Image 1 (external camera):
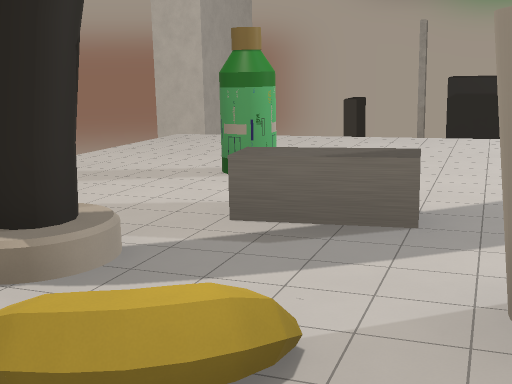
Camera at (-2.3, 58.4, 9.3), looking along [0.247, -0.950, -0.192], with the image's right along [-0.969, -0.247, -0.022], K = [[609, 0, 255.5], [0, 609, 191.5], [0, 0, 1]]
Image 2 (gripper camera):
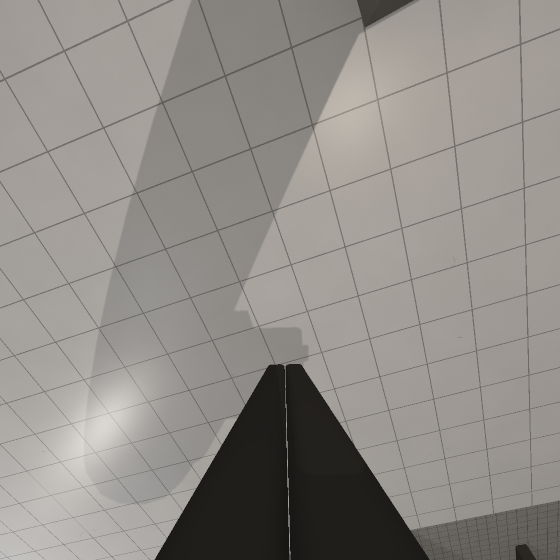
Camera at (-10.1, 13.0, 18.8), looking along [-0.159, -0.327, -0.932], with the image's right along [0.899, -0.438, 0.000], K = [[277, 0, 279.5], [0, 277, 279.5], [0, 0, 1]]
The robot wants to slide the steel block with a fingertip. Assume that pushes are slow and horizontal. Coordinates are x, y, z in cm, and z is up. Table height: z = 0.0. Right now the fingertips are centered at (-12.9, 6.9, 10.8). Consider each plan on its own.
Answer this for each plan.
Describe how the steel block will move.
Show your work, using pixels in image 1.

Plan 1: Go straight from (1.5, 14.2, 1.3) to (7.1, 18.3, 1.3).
Center of mass: (325, 184)
Path: (357, 182) to (271, 191)
Looking along the push, its line passes 3.4 cm right of the center of mass.
Pushing on the right turns it counterclockwise.
Answer: It slides, and turns counterclockwise by about 15° (seen from above).

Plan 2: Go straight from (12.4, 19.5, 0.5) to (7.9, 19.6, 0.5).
Center of mass: (325, 184)
Path: (191, 203) to (254, 205)
The line of the push goes through the center of mass.
That leaves almost no lever to turn it.
Answer: It slides along with almost no turn.

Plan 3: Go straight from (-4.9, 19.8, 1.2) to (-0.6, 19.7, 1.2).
Center of mass: (325, 184)
Path: (454, 202) to (383, 200)
The line of the push goes through the center of mass.
That leaves almost no lever to turn it.
Answer: It slides along with almost no turn.
